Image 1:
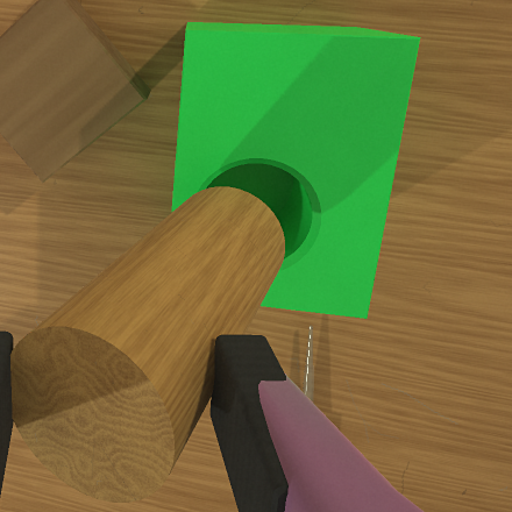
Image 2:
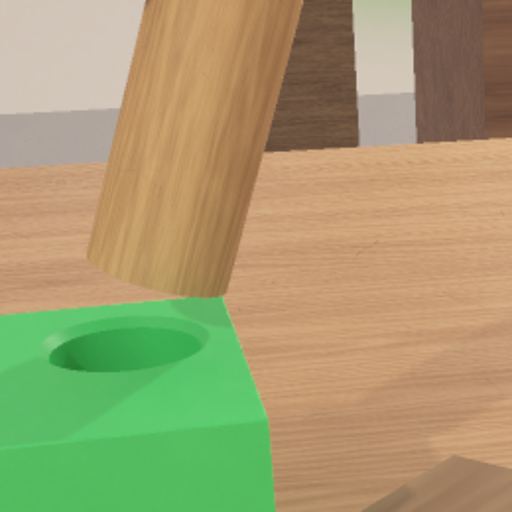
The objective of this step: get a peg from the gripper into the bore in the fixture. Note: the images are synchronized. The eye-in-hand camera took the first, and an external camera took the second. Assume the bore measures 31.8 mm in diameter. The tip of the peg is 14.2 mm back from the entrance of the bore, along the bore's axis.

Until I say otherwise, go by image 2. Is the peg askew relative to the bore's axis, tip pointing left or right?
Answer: left
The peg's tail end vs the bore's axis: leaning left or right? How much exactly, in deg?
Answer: right, 19 deg
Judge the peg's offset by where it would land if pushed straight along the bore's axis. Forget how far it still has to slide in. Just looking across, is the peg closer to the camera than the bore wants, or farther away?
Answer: farther away
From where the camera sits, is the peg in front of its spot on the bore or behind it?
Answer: behind
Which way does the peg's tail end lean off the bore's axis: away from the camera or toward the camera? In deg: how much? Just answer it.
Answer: away, 1 deg
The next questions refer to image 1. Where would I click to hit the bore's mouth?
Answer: (254, 218)
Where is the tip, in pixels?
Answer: (226, 240)
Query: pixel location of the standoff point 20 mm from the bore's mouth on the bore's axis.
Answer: (262, 246)
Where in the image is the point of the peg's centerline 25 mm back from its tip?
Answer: (196, 277)
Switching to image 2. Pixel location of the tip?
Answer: (157, 272)
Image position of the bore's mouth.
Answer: (124, 342)
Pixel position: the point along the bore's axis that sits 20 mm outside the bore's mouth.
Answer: (114, 251)
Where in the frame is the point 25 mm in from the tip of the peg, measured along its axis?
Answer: (185, 158)
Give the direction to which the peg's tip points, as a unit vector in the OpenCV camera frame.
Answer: [-0.30, 0.91, 0.30]
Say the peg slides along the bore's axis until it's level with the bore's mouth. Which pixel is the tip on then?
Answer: (164, 336)
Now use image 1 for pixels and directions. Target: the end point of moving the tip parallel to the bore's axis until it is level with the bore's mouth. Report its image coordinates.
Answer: (224, 221)
